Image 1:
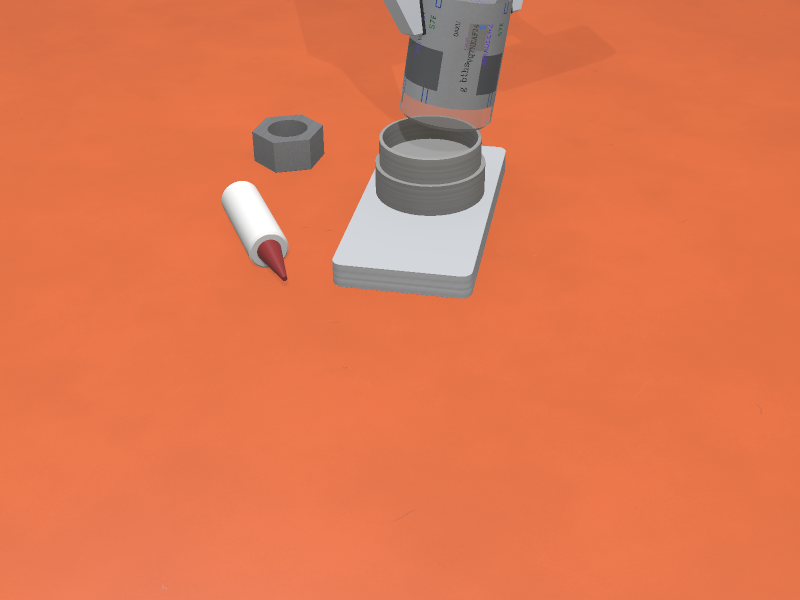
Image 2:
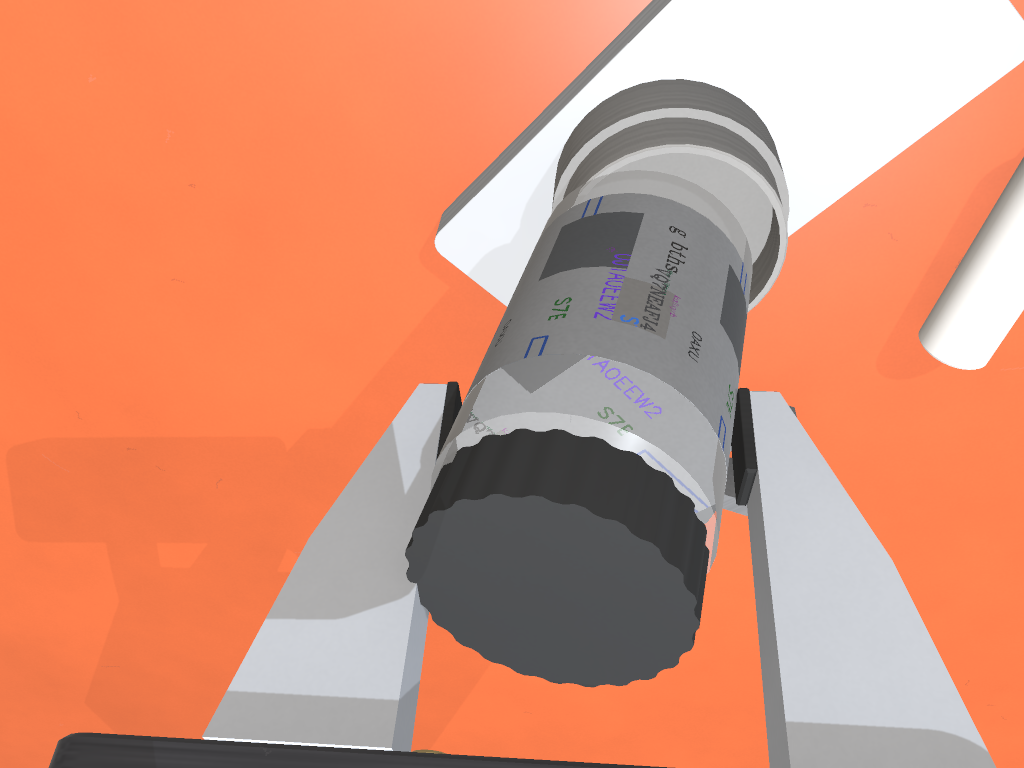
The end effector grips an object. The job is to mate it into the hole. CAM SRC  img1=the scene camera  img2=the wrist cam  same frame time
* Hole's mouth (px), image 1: (430, 136)
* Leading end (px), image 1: (444, 116)
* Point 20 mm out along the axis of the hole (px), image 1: (430, 96)
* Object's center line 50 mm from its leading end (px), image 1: (462, 9)
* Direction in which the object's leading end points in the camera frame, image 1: [-0.14, 0.88, 0.46]
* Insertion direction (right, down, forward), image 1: [0.01, 0.84, 0.55]
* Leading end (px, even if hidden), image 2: (644, 262)
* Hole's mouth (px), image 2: (671, 251)
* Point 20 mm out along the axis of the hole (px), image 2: (675, 305)
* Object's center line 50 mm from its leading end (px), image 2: (596, 427)
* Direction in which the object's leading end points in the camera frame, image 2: [0.26, -0.64, 0.72]
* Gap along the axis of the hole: 9.3 mm
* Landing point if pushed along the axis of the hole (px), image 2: (643, 238)
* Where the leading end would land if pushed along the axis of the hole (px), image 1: (444, 135)
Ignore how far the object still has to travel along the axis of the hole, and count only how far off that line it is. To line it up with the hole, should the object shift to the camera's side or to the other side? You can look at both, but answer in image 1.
the camera's side
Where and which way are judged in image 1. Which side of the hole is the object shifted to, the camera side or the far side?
The far side, 1.0 mm.
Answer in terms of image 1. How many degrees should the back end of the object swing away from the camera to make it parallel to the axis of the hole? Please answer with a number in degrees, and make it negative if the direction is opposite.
-6.1
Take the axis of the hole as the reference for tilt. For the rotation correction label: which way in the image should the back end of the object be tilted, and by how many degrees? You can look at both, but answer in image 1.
Left, 8.2°
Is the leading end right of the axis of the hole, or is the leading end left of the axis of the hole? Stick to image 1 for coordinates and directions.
Right
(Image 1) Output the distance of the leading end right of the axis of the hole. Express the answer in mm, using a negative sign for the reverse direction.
6.6
